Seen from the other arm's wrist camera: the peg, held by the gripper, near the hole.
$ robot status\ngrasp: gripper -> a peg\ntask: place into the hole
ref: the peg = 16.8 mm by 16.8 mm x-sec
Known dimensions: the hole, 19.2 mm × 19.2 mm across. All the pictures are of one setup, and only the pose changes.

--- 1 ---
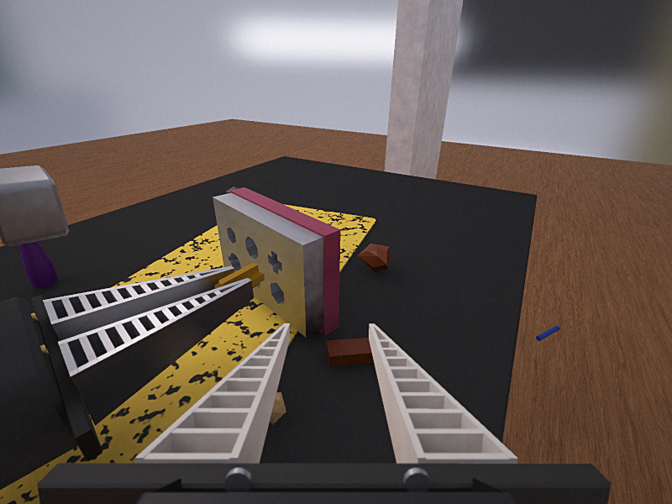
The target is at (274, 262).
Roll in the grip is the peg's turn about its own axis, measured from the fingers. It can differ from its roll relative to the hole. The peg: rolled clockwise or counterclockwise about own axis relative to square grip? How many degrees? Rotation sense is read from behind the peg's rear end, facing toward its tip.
0°

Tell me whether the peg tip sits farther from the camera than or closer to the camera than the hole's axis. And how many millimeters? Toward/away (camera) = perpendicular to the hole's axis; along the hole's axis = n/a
closer, 5.2 mm

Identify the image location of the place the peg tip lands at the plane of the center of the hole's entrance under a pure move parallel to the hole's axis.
(278, 264)

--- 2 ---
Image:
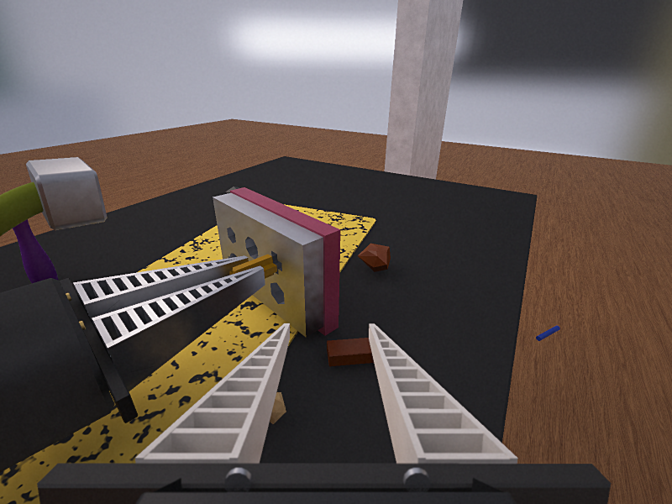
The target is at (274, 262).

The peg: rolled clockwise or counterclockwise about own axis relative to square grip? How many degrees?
0°

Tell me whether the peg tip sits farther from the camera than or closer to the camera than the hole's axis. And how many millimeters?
0.0 mm

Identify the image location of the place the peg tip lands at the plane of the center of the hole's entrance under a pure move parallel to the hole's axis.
(274, 262)

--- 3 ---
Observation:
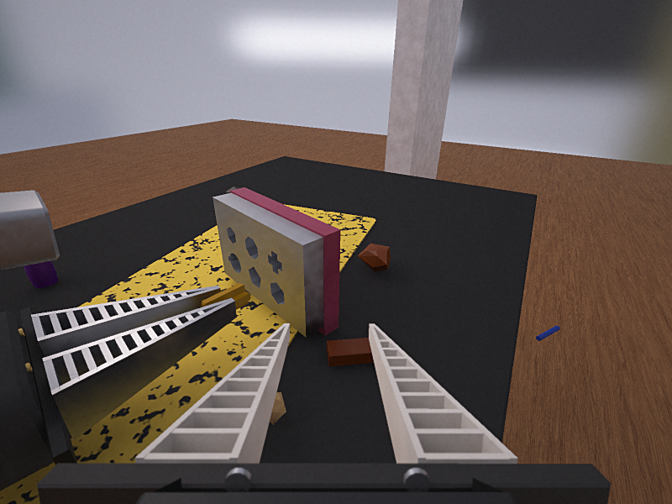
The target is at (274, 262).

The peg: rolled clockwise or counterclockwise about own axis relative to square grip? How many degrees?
counterclockwise, 7°

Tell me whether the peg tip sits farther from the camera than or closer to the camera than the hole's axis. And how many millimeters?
farther, 9.4 mm

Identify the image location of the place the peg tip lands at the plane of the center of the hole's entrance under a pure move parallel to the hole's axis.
(275, 279)

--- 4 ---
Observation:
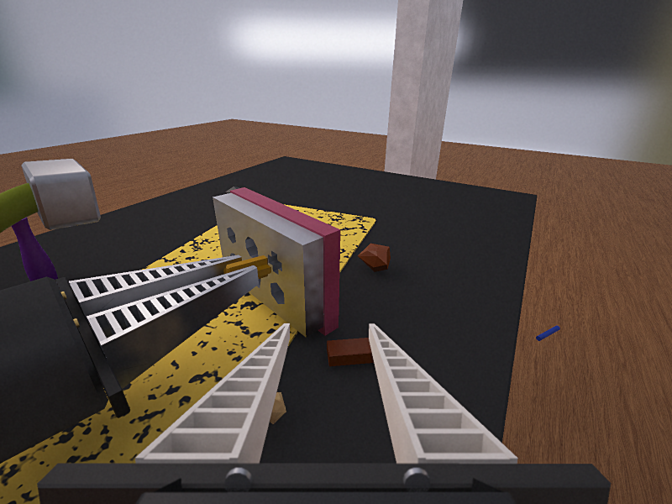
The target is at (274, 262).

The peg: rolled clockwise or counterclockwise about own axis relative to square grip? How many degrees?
0°

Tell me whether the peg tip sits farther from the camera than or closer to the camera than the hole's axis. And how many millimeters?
farther, 5.5 mm

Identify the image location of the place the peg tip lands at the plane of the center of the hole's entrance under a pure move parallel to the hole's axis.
(271, 263)

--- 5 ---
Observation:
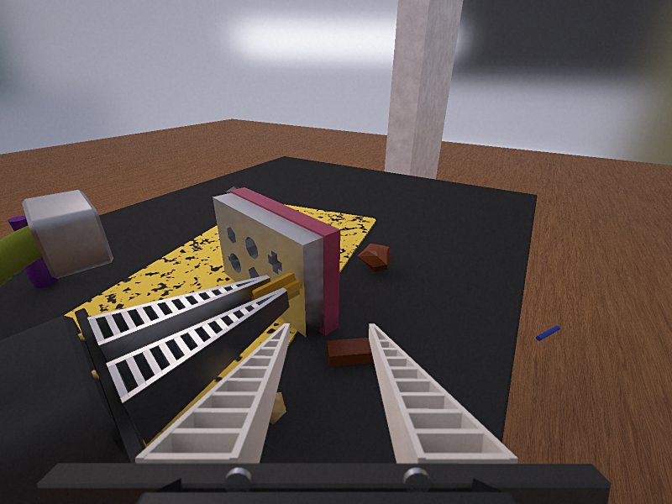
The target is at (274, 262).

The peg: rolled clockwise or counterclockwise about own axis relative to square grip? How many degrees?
counterclockwise, 19°

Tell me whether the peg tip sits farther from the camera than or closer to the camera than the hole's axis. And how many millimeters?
closer, 25.6 mm

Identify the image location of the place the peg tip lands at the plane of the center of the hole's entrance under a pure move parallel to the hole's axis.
(300, 280)
